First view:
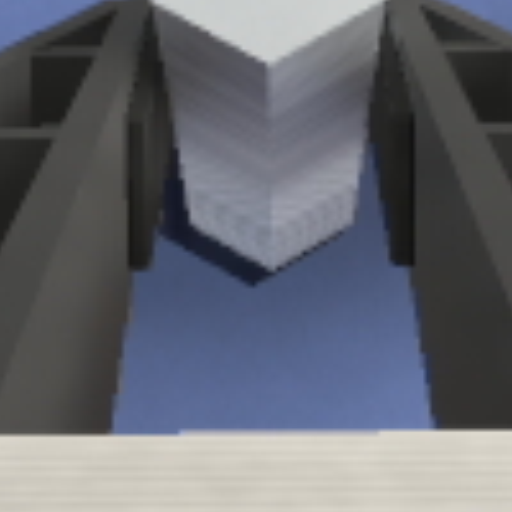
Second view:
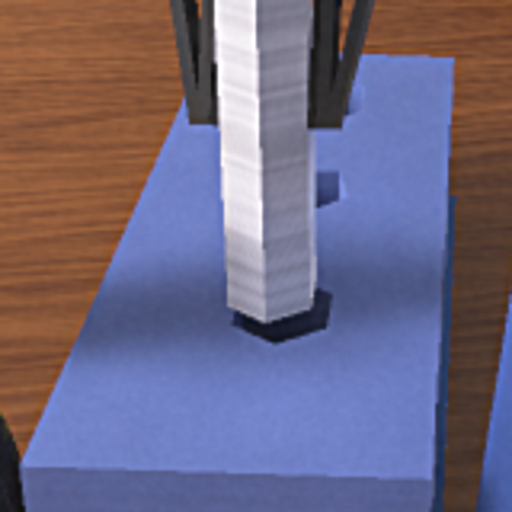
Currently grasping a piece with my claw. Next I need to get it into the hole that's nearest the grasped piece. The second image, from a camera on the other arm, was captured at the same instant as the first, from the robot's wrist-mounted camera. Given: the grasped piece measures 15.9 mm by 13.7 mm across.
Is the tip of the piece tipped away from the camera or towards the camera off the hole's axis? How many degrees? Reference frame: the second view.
0 deg
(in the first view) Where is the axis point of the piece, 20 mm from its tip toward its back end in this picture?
x=270, y=118
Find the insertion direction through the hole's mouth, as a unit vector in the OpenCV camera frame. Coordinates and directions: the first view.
[-0.02, 0.39, 0.92]
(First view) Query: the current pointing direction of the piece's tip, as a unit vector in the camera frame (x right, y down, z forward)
[-0.02, 0.39, 0.92]
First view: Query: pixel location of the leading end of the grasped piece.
x=271, y=178
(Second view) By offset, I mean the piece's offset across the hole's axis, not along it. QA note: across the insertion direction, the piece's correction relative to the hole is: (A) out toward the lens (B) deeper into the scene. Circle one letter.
A
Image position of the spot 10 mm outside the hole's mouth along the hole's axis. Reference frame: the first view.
x=250, y=153
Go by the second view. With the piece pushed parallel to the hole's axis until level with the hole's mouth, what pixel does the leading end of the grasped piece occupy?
x=273, y=307
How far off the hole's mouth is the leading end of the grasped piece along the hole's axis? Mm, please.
3.0 mm
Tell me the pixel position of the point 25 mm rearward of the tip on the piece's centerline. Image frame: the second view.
x=269, y=165
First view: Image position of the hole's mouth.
x=251, y=181
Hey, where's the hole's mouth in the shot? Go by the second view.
x=283, y=309
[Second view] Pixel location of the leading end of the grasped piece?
x=272, y=292
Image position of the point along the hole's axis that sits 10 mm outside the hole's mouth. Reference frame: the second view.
x=281, y=260
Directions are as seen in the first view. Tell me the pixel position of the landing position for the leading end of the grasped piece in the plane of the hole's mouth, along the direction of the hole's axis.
x=271, y=186
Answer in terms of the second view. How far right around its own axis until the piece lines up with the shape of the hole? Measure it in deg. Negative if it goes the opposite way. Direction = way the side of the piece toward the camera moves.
0
